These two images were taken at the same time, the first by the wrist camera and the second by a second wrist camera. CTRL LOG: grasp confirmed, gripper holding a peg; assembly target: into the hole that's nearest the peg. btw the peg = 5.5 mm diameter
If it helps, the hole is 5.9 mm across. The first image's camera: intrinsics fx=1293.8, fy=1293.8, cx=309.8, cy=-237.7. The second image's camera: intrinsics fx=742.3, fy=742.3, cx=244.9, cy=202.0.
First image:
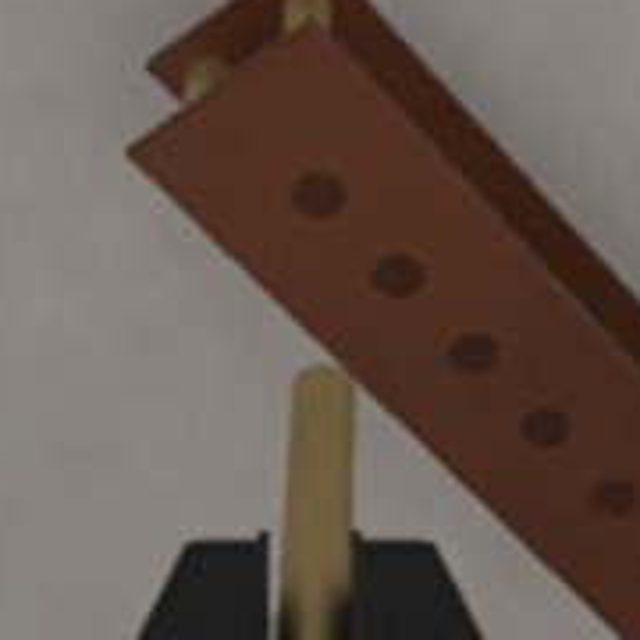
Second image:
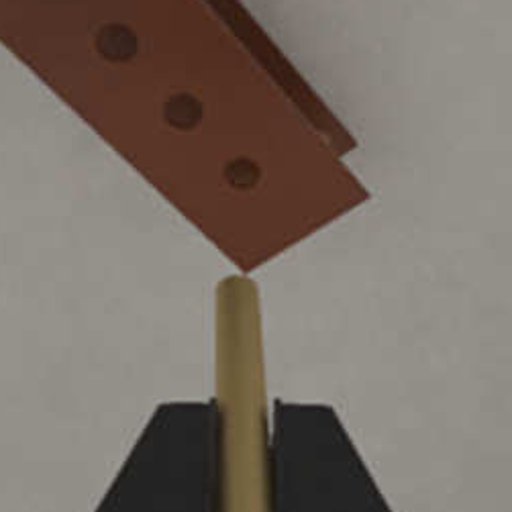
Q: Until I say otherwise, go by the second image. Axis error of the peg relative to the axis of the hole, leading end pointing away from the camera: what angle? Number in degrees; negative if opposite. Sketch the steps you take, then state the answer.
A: If it were straight, the peg would be seen about 42° from end-on
It's seen about 41° from end-on
Its back end leans 42 - 41 = 1° toward the camera, so its leading end points away from the camera
Answer: 1
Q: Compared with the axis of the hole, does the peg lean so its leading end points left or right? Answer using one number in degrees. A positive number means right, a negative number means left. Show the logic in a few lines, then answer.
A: Leading end at [237, 291]
30 mm back along its center line: [245, 502]
If it were straight, that would be at [234, 505]
The difference has a component of 11.0 px right
At about 10.67 px/mm, that's 11.0 / 10.67 = 1.0 mm
Its back end leans asin(1.0 / 30) = 2° that way, so its leading end points left
Answer: -2
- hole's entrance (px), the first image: [318, 195]
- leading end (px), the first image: [323, 387]
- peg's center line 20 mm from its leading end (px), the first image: [314, 608]
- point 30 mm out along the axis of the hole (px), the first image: [317, 424]
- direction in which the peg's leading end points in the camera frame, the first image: [0.04, -0.35, 0.94]
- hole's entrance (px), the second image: [242, 173]
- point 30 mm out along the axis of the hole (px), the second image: [241, 305]
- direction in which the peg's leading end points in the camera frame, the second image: [-0.04, -0.56, 0.83]
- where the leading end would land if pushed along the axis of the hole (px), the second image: [238, 177]
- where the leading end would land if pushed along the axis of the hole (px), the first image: [323, 189]
